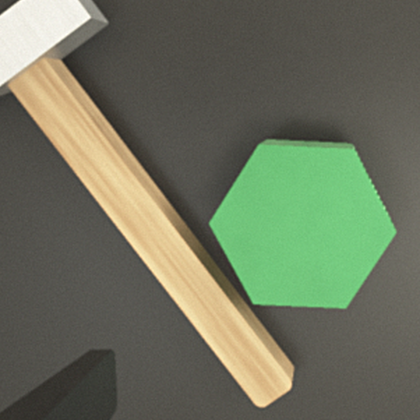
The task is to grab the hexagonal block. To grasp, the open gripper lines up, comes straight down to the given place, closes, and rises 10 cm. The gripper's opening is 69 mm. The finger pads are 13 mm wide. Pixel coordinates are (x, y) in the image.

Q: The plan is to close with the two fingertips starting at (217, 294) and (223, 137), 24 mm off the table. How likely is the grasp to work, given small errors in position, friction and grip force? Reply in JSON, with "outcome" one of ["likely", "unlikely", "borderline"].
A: {"outcome": "unlikely"}
